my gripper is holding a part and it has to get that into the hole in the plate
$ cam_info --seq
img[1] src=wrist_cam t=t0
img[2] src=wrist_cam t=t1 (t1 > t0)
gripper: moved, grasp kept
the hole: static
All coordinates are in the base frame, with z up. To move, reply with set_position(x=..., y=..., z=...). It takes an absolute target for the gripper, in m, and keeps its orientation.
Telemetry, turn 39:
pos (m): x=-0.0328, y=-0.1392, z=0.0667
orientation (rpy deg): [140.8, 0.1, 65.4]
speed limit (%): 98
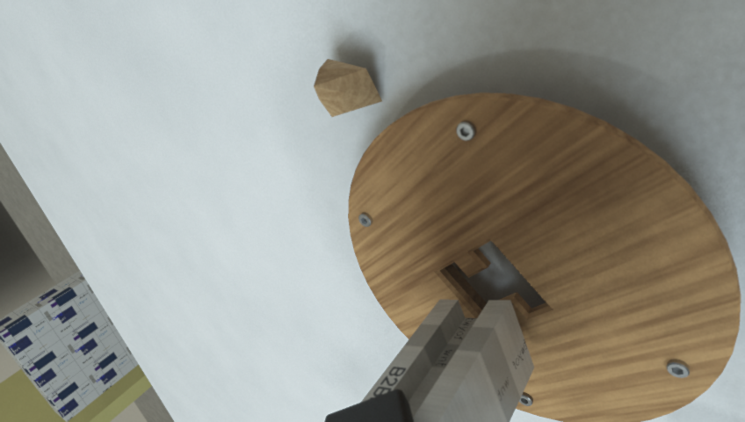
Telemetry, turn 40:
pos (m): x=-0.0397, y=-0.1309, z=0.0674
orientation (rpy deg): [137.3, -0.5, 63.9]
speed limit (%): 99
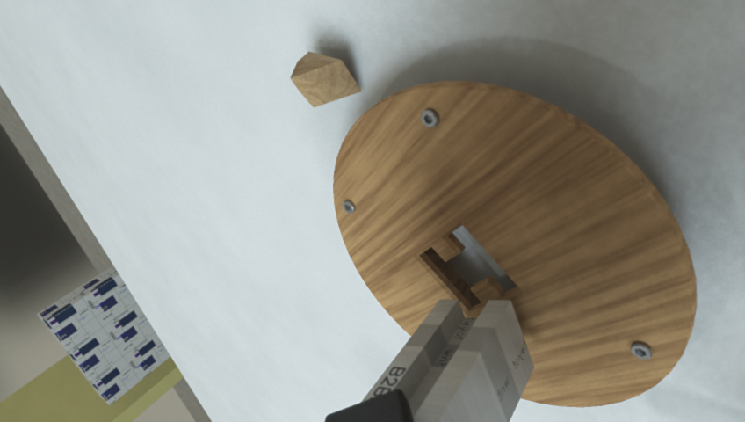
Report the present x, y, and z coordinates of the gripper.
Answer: x=-0.0397, y=-0.1309, z=0.0674
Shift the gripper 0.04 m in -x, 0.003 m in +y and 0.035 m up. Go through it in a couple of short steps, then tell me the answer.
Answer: Now at x=-0.0397, y=-0.1309, z=0.0674
Move by x=-0.0400, y=0.0030, z=0.0350
x: -0.0397 - 0.0400 = -0.0797
y: -0.1309 + 0.0030 = -0.1279
z: 0.0674 + 0.0350 = 0.1024
So: set_position(x=-0.0797, y=-0.1279, z=0.1024)
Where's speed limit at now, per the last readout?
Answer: 99%
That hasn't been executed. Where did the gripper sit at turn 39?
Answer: x=-0.0328, y=-0.1392, z=0.0667
